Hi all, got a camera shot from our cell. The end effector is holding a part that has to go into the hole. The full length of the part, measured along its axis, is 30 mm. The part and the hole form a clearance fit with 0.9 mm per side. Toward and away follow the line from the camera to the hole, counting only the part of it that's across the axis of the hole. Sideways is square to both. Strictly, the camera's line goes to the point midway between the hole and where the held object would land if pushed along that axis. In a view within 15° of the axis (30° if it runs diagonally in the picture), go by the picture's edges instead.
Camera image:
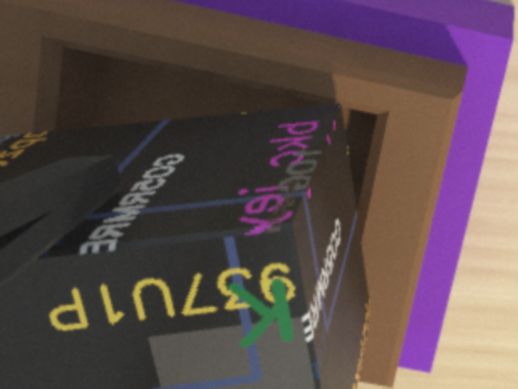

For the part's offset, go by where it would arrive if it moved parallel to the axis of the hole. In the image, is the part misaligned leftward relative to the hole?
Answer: No
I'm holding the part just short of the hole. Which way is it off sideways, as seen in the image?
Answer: Right.
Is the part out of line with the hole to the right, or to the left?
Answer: right
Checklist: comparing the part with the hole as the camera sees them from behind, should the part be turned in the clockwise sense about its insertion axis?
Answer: Yes
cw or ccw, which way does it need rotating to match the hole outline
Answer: cw
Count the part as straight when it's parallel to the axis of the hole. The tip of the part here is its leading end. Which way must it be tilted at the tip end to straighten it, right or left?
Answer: right
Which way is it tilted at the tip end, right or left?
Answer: left
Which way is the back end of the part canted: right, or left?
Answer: It's canted right.
